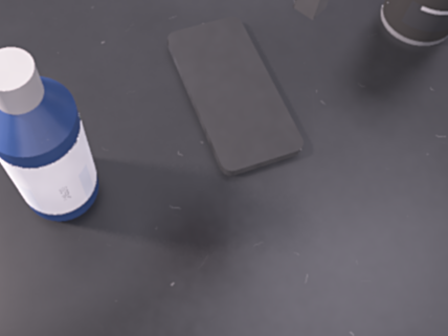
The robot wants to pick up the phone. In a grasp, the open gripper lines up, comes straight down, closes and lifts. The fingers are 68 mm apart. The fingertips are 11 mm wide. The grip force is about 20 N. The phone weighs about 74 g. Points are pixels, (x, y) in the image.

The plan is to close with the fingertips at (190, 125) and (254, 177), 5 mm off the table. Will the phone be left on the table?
Yes
